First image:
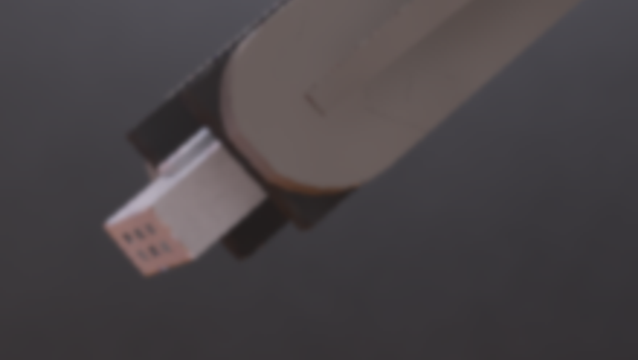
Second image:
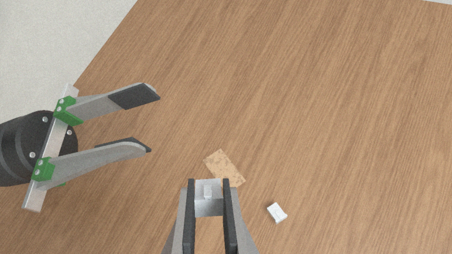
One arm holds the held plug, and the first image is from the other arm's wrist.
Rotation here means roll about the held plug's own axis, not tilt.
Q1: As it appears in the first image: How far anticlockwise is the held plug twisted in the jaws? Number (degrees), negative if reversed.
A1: -4
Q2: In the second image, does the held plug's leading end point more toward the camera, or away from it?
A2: Away
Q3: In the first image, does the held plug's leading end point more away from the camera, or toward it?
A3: Toward
